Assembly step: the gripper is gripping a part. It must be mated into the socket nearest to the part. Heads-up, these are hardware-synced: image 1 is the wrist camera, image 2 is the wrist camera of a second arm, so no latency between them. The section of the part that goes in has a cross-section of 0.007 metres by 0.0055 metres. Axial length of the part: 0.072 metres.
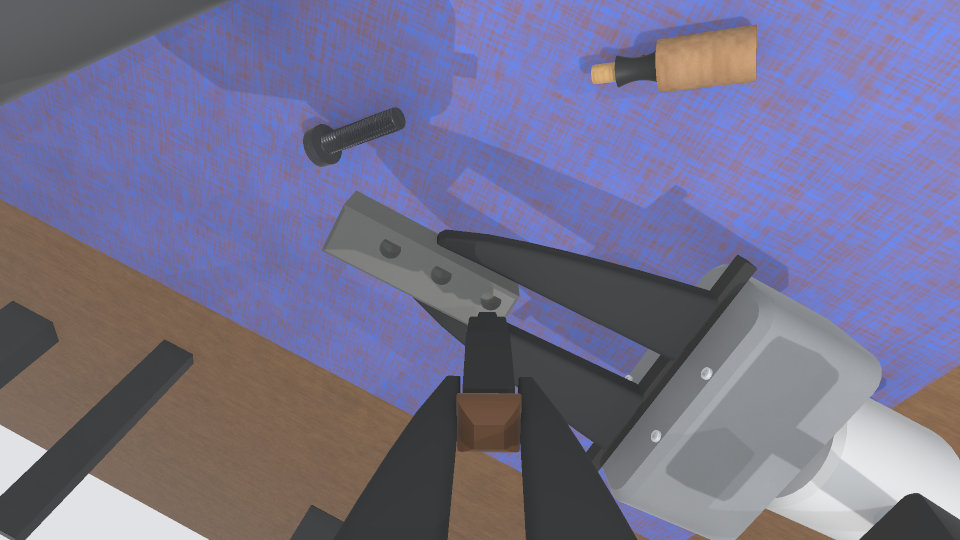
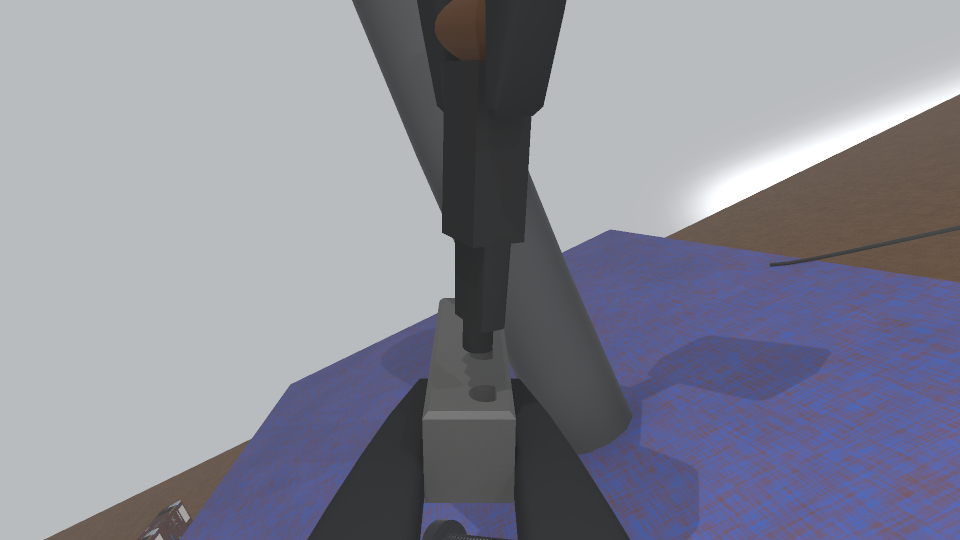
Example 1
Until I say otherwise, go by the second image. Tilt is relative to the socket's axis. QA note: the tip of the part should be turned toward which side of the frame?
Right
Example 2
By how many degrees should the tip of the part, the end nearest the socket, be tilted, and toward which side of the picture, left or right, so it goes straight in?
2° to the right
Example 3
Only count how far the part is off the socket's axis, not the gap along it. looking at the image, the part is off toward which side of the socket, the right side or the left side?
the left side
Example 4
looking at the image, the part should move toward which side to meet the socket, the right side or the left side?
the right side
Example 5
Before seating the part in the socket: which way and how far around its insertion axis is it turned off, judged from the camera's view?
counterclockwise 29°
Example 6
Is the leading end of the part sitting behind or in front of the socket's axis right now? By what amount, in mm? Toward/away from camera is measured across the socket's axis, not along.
0 mm
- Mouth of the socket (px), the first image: (490, 300)
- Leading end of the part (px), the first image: (487, 316)
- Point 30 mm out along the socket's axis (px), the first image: (490, 338)
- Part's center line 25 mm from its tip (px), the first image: (487, 348)
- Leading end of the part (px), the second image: (478, 347)
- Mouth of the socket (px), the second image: (485, 393)
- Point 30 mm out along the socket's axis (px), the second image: (486, 266)
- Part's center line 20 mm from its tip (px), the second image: (481, 260)
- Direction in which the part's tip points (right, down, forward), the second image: [-0.03, 0.95, 0.30]
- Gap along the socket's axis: 11 mm
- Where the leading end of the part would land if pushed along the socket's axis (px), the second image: (477, 392)
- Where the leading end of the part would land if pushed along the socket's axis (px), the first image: (487, 303)
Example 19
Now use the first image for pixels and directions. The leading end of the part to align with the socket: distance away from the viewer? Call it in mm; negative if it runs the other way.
-1
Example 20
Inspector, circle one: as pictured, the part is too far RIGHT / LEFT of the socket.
Left
